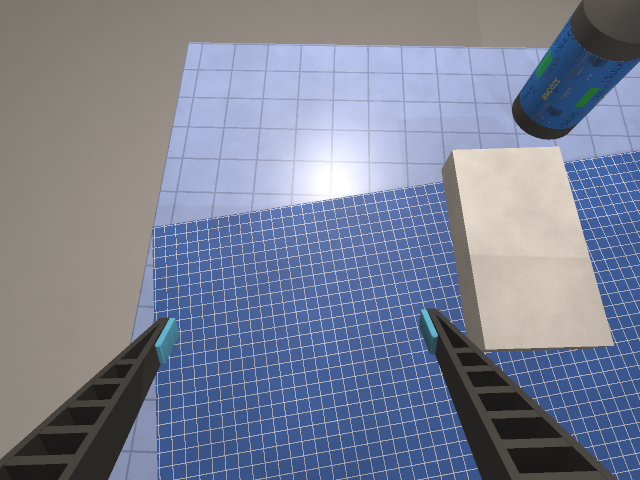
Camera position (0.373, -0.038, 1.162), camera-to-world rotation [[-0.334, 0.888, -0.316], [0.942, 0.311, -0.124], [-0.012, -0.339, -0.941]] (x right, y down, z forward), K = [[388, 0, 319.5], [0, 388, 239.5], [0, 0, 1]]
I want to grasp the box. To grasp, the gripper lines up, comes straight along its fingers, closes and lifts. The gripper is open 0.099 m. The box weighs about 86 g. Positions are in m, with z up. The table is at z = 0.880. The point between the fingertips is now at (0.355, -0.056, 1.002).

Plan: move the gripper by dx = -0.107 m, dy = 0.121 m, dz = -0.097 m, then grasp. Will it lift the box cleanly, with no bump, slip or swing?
Yes

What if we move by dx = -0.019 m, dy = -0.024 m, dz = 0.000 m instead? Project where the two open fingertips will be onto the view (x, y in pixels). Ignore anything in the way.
(146, 265) and (375, 257)

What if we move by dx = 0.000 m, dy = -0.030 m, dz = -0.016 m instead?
(131, 308) and (347, 301)

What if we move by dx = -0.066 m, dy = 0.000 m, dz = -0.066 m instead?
(263, 237) and (422, 232)

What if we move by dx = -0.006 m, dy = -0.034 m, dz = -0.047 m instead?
(157, 305) and (340, 298)

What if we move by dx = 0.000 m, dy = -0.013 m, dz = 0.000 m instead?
(149, 314) and (388, 306)

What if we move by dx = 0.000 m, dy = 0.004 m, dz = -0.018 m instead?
(200, 334) and (419, 326)

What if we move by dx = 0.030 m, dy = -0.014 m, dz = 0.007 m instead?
(100, 389) and (367, 380)

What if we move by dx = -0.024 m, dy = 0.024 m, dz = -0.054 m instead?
(270, 311) and (450, 305)
